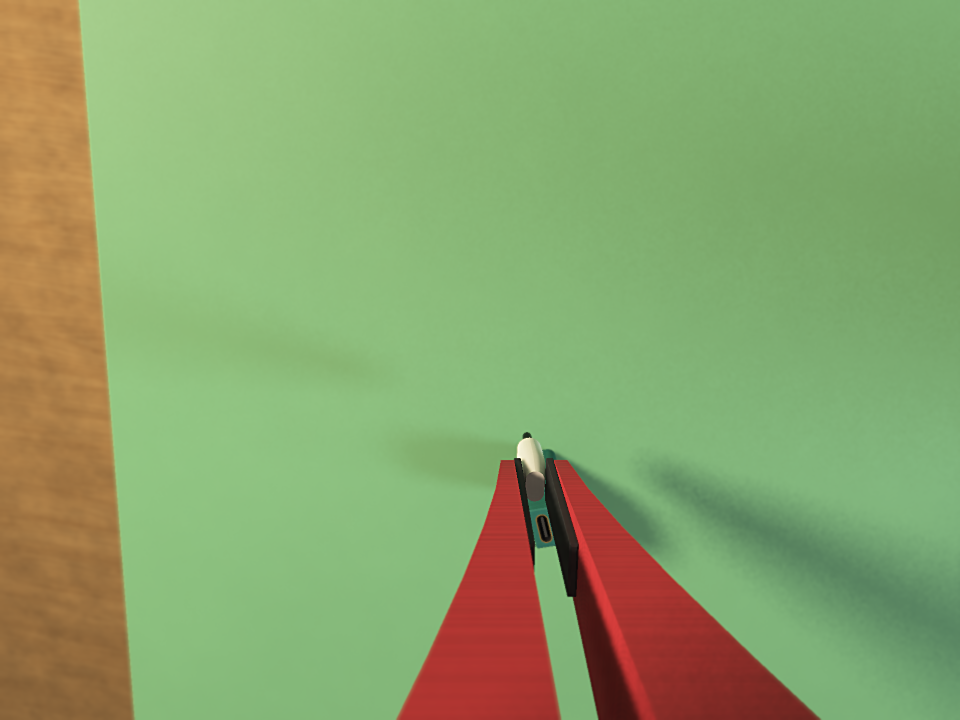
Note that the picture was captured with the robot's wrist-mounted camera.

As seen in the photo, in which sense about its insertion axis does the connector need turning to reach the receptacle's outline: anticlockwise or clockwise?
anticlockwise

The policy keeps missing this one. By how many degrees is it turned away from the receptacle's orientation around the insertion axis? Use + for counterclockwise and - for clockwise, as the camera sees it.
-13.8°

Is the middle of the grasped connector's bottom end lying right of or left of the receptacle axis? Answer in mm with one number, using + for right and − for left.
-5

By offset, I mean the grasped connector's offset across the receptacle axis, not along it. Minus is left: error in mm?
-5 mm

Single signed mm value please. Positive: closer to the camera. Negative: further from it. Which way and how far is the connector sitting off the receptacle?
26

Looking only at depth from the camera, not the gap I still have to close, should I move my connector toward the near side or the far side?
Toward the far side.

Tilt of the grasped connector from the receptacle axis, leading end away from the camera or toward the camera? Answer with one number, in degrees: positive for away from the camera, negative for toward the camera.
1.7

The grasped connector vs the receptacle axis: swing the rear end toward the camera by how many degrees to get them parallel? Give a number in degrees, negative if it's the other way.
-1.7

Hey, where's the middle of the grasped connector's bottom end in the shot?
(526, 445)

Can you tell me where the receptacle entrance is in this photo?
(544, 528)

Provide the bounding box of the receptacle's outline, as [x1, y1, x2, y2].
[536, 515, 551, 541]

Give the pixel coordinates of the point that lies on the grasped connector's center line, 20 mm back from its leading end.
(533, 478)

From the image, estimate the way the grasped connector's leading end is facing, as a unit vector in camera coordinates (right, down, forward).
[0.00, -0.25, 0.97]

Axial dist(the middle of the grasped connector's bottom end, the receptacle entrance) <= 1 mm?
yes

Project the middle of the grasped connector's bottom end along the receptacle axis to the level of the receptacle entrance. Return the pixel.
(526, 445)

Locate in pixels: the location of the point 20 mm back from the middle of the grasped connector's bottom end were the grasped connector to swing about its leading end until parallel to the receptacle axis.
(525, 480)
